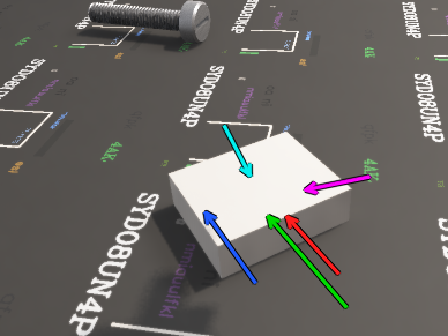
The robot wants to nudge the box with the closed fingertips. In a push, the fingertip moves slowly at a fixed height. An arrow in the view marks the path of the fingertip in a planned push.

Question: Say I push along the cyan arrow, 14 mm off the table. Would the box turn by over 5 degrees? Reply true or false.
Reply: false
